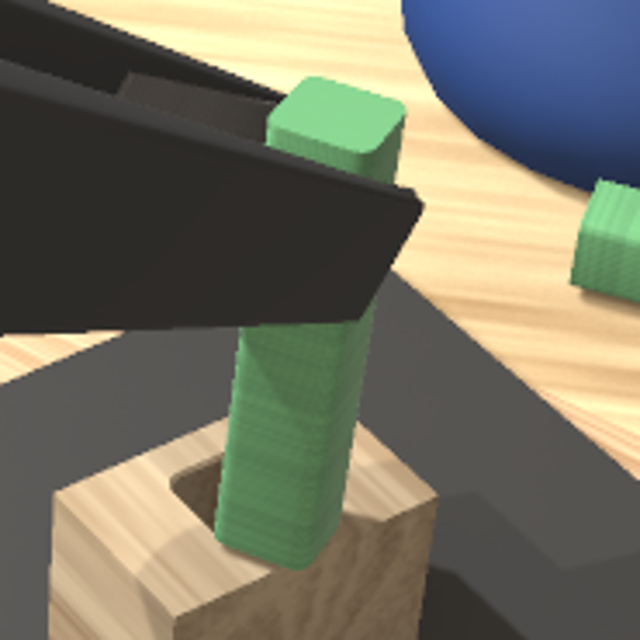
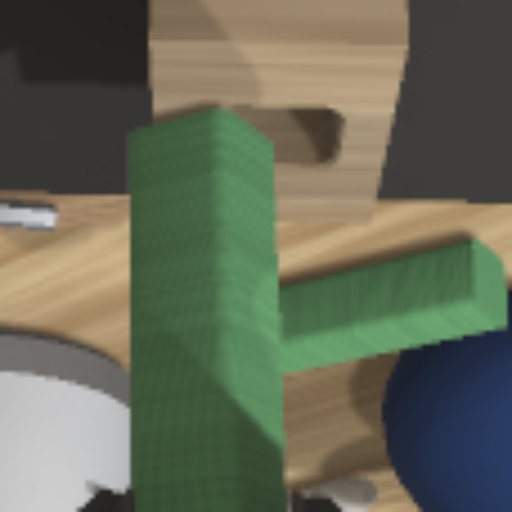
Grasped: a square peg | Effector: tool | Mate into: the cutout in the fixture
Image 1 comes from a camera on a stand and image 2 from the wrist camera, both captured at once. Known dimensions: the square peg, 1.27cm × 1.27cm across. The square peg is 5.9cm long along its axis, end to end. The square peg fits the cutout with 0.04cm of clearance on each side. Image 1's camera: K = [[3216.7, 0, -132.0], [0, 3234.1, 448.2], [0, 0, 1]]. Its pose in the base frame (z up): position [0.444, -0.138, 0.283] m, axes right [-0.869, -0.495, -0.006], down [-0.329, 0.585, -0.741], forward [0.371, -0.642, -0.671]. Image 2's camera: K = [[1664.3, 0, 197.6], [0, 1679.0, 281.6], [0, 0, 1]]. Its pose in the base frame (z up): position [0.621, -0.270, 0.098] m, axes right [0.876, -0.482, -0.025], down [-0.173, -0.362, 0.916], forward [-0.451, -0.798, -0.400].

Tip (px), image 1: (276, 528)
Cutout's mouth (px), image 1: (241, 492)
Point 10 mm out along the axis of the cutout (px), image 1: (246, 432)
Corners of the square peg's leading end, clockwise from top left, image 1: (250, 484), (345, 518), (304, 574), (208, 539)
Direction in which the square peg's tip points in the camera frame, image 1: [-0.04, 0.79, 0.61]
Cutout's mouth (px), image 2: (275, 139)
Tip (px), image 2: (201, 140)
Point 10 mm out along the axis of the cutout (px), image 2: (275, 222)
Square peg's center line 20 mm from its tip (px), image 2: (205, 317)
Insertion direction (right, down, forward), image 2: [0.02, -0.92, 0.40]
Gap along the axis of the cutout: 1 mm
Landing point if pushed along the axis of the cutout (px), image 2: (201, 134)
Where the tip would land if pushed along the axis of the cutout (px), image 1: (276, 533)
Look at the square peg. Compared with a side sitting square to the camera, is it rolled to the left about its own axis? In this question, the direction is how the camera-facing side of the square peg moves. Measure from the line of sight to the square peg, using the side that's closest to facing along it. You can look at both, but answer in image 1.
Yes
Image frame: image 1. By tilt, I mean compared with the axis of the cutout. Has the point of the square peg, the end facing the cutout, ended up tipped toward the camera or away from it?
Toward the camera
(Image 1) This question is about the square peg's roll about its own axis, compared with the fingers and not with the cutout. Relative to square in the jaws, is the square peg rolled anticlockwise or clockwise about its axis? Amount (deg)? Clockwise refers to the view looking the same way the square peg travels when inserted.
Anticlockwise, 29 degrees
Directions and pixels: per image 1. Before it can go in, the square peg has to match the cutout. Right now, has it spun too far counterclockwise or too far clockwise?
counterclockwise
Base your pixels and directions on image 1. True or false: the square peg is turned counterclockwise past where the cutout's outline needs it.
True
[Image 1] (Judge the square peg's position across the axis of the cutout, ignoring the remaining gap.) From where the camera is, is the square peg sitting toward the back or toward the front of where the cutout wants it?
front
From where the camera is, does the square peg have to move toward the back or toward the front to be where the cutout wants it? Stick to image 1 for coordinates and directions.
back
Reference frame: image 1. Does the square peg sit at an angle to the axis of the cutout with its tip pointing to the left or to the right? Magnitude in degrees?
Left, 2 degrees
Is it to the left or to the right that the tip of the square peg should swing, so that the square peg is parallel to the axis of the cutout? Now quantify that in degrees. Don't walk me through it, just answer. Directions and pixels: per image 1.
Right, 2 degrees
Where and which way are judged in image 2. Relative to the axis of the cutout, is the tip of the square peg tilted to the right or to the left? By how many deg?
Left, 3 degrees
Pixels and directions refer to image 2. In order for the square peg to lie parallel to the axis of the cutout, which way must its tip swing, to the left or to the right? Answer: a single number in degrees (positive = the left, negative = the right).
-3
